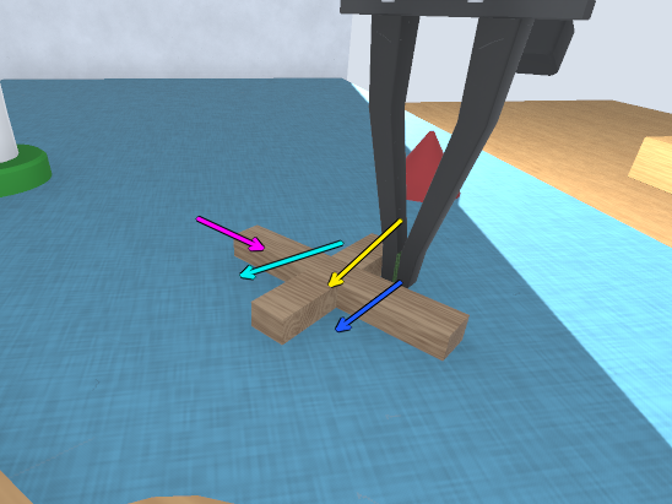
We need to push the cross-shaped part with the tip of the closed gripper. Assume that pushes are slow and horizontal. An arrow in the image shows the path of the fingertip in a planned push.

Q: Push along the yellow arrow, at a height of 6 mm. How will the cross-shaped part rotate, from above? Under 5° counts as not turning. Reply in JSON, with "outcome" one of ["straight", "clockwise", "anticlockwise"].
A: {"outcome": "straight"}
